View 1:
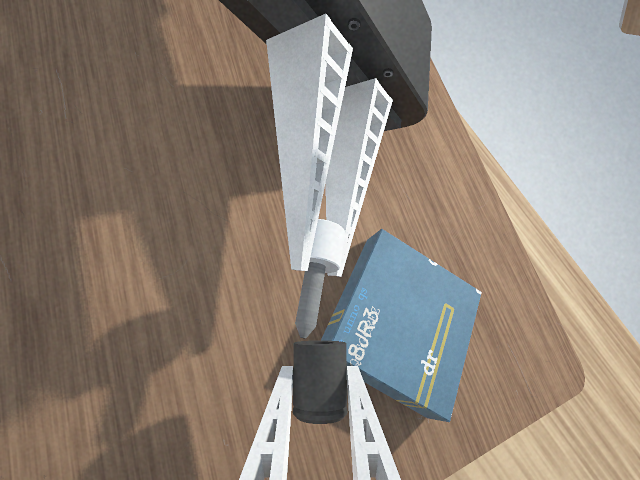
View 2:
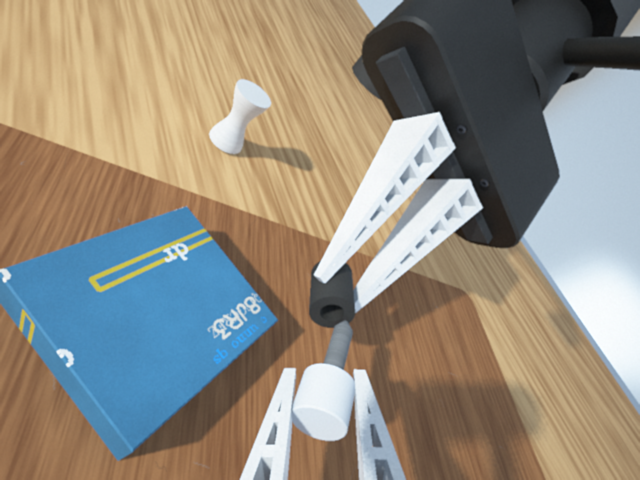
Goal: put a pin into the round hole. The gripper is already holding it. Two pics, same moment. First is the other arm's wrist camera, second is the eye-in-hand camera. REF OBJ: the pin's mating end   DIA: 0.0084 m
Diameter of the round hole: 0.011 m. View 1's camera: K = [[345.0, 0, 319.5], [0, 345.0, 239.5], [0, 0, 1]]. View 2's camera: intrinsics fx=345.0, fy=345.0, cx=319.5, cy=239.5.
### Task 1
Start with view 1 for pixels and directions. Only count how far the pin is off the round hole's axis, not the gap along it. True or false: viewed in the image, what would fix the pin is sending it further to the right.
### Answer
True
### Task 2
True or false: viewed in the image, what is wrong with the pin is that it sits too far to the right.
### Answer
False
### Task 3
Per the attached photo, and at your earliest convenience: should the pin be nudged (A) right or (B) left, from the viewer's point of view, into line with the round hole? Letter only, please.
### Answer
A
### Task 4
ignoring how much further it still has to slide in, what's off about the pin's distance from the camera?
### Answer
it's too close
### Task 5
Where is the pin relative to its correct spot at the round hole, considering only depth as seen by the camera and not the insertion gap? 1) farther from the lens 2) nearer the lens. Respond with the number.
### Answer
2
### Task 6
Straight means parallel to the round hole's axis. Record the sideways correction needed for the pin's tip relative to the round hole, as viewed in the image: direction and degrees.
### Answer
Right, 9.7°
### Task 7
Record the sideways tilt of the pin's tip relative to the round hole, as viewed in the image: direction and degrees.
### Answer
Left, 9.7°
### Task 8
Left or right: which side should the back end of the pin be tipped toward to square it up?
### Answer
Left
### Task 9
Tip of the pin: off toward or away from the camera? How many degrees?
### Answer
Toward, 10.3°
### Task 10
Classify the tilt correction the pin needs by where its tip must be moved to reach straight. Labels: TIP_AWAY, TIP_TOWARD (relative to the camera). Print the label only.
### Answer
TIP_AWAY
